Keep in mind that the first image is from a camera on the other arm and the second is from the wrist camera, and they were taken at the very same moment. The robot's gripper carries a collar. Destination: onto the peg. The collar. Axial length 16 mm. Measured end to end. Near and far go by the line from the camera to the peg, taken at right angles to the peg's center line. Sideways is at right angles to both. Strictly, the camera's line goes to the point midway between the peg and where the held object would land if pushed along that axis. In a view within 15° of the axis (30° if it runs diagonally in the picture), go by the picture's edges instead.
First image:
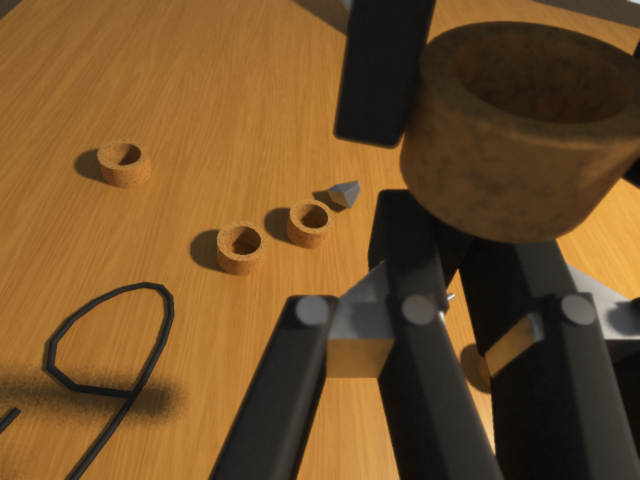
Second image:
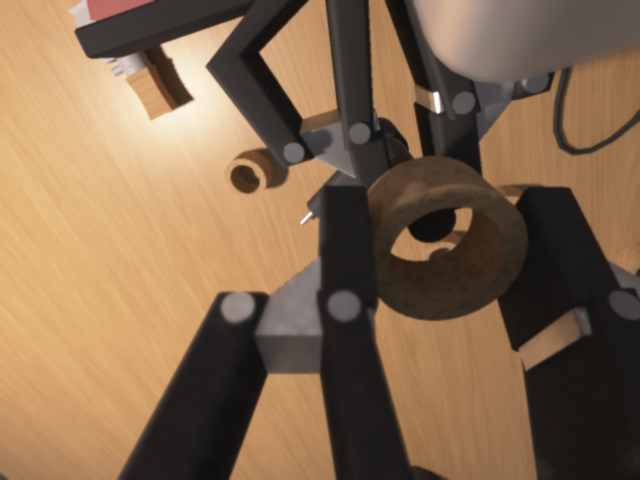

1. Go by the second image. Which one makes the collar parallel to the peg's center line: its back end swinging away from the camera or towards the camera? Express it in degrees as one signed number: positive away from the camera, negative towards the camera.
0
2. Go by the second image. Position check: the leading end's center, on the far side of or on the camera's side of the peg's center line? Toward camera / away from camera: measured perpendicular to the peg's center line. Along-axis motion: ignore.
Camera's side
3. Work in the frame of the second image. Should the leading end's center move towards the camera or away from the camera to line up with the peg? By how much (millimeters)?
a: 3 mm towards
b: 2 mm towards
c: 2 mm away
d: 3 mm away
d
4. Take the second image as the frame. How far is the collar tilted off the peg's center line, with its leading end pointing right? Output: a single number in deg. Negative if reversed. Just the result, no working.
0
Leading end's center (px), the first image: (492, 170)
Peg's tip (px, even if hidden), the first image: (466, 173)
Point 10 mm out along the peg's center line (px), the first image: (486, 124)
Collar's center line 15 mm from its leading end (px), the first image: (532, 83)
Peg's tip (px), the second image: (431, 222)
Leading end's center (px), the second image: (423, 220)
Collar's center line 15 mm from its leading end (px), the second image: (444, 255)
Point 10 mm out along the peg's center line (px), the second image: (444, 243)
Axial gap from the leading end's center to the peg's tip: 3 mm
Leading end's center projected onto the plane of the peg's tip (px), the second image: (420, 213)
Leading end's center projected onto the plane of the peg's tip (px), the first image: (484, 185)
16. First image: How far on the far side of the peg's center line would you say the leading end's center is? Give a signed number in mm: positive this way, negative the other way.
-1
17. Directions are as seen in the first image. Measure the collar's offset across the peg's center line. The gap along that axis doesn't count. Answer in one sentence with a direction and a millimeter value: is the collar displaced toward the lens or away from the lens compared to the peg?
It is displaced 1 mm toward the lens.
